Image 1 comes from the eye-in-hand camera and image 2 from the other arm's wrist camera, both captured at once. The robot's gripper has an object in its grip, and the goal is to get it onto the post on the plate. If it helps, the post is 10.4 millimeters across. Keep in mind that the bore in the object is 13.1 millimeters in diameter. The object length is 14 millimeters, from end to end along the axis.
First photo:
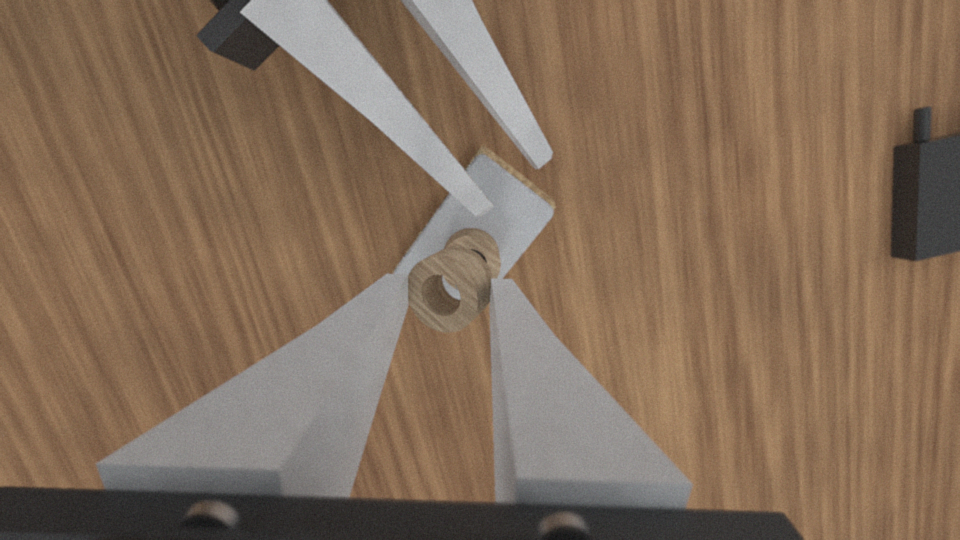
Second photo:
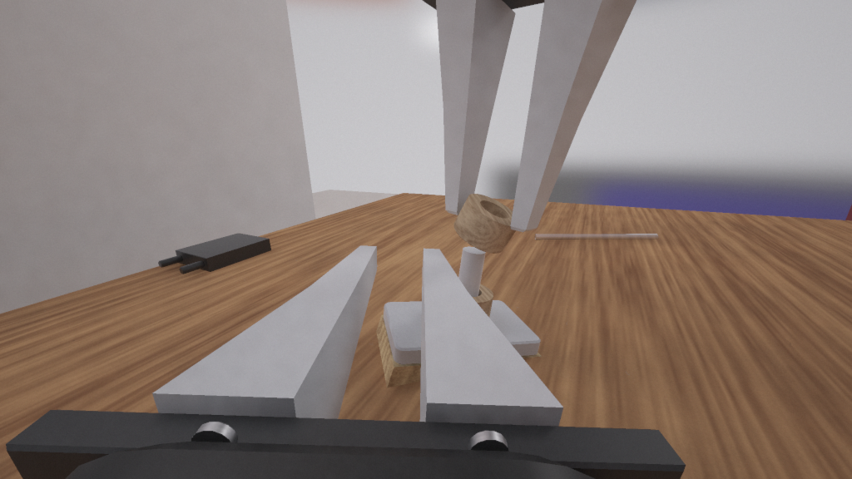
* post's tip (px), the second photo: (474, 250)
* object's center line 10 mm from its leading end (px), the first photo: (446, 291)
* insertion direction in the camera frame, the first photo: [0.00, -0.32, 0.95]
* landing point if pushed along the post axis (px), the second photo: (475, 253)
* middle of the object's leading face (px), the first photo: (460, 281)
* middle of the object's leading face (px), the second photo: (478, 236)
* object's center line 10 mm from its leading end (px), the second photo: (489, 217)
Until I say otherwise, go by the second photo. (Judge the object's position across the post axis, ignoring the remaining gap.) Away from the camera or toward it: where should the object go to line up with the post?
Away from it
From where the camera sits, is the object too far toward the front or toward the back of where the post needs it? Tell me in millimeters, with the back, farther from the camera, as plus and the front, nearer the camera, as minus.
-4.4 mm
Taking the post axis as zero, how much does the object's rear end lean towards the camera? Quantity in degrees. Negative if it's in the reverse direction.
12
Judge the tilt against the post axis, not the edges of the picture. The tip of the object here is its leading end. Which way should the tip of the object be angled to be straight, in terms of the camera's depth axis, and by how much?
Toward the camera, 12°
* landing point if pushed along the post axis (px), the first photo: (461, 273)
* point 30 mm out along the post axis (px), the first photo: (467, 320)
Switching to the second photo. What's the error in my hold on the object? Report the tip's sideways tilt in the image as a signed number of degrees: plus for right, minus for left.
-19°
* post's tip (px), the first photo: (469, 282)
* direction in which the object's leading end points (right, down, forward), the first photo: [0.38, -0.28, 0.88]
